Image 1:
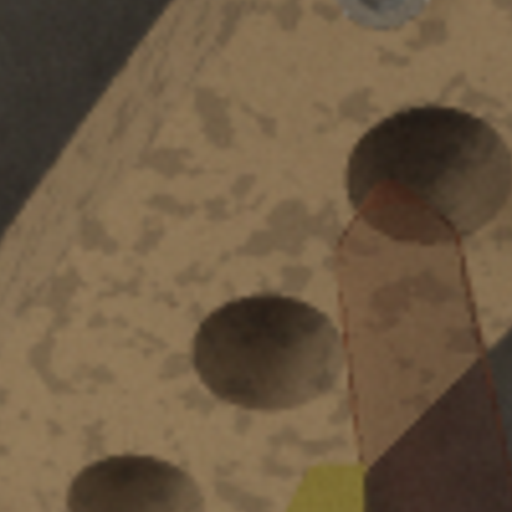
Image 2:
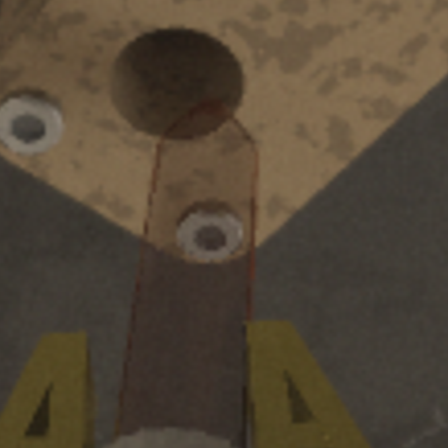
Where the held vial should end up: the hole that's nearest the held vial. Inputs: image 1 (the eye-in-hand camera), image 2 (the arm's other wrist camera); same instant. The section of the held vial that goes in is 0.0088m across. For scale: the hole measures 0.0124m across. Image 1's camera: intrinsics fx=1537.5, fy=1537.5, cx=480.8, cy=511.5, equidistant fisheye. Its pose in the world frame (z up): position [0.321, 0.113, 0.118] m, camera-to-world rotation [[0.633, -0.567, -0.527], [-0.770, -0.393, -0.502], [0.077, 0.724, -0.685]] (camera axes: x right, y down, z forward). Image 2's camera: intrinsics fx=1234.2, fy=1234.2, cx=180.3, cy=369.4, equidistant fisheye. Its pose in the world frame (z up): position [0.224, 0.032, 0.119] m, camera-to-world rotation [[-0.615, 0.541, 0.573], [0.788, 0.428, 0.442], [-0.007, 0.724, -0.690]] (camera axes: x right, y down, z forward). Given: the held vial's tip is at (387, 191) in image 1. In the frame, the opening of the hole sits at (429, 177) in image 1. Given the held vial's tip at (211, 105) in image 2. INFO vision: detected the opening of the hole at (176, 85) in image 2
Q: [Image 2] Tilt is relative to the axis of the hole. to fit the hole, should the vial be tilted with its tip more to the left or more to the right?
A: left
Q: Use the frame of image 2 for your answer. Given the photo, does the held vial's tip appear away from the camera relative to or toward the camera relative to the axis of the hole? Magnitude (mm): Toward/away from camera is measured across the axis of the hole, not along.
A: away, 0.6 mm
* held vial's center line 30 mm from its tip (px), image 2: (189, 341)
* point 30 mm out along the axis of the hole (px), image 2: (172, 313)
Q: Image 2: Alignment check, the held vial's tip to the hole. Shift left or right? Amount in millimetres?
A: left, 3.2 mm
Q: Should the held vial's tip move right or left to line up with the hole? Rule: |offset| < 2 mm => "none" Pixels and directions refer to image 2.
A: left
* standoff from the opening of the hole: 2.4 mm
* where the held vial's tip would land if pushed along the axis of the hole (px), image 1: (386, 172)
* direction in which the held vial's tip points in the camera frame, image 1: [-0.14, -0.72, 0.68]
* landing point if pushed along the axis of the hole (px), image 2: (211, 90)
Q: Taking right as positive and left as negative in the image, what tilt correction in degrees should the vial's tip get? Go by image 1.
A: 4°
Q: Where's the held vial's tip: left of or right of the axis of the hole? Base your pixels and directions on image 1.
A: left
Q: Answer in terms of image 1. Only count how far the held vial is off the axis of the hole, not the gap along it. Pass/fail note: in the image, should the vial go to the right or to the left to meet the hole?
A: To the right
